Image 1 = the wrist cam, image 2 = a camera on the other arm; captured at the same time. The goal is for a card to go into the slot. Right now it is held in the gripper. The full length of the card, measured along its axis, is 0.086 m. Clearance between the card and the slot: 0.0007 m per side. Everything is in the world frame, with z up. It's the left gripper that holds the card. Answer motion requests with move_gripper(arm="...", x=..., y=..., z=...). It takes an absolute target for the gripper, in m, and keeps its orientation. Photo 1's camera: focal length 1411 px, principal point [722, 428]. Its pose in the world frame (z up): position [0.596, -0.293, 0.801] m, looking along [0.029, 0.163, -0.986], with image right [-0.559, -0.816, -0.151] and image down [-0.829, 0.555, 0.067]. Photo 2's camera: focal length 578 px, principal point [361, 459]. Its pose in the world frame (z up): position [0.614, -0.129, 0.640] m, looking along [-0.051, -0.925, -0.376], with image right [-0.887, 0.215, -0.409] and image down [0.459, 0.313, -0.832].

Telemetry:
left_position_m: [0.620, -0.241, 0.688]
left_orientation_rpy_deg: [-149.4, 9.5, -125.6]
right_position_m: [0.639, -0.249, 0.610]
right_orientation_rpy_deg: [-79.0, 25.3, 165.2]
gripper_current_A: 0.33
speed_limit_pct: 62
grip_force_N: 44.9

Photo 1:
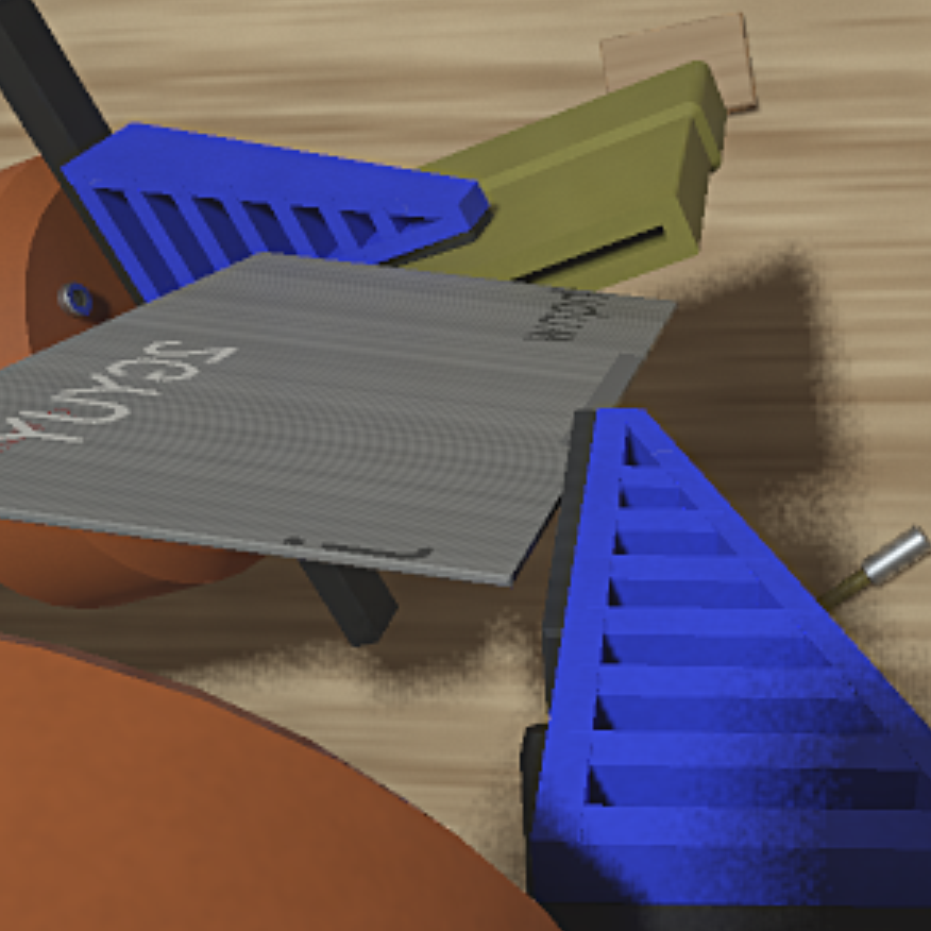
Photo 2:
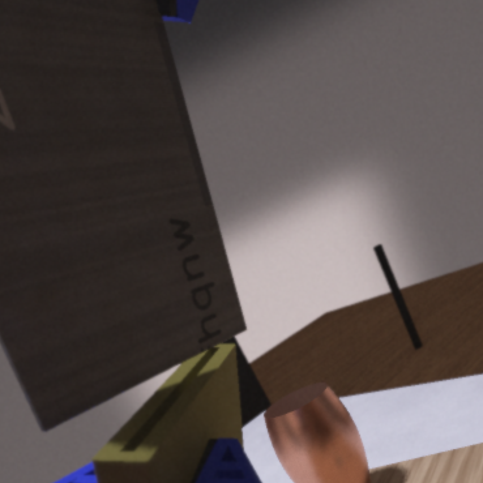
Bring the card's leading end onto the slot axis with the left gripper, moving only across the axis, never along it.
move_gripper(arm="left", x=0.617, y=-0.238, z=0.686)

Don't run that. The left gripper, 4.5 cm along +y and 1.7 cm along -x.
move_gripper(arm="left", x=0.603, y=-0.196, z=0.688)
